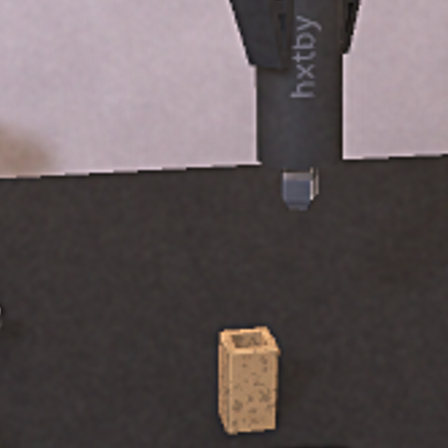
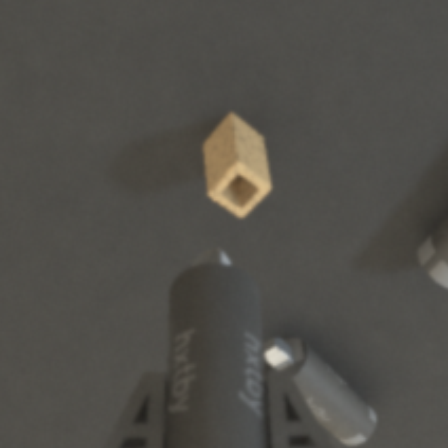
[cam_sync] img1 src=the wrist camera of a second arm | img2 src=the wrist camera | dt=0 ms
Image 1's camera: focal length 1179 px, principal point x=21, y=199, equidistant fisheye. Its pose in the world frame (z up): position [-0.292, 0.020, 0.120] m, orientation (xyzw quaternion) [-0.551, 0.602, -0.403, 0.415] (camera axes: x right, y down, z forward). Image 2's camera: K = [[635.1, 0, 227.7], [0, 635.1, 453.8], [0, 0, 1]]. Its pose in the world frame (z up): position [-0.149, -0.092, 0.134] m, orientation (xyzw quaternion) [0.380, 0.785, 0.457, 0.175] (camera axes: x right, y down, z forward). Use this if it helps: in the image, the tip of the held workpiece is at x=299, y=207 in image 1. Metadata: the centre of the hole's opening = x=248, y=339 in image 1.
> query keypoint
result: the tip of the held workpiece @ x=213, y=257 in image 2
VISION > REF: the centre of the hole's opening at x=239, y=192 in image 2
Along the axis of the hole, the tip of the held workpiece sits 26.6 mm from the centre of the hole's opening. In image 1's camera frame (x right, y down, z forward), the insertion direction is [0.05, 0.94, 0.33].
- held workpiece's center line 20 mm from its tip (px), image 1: x=299, y=101
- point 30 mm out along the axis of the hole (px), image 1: x=251, y=192
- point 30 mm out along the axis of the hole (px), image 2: x=253, y=294
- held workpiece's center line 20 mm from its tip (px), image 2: x=215, y=346
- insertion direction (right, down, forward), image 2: [-0.07, -0.85, 0.52]
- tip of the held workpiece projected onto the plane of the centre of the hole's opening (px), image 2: x=205, y=167
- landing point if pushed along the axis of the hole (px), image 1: x=295, y=335
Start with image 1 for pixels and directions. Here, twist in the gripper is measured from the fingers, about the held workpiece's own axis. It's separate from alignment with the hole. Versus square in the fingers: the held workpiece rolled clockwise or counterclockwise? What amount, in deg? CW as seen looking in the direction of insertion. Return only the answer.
26.3° counterclockwise
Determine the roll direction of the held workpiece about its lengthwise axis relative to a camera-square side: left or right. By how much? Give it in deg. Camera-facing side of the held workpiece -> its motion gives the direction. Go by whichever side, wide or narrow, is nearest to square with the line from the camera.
Unclear from this view: probably between 33.0° left and 7.0° right. I'd look again from closer, or from another side.
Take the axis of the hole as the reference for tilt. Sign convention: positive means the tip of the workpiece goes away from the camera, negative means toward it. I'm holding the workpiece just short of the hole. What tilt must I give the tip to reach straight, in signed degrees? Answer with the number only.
4.0
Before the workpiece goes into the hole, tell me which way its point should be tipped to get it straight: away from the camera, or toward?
Away
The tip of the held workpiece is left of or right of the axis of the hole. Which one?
right
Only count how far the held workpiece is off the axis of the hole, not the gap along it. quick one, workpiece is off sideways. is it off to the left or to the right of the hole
to the right
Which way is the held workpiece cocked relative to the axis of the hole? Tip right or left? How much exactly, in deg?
1.0° right
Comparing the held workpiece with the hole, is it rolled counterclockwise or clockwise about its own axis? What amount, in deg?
23.4° clockwise
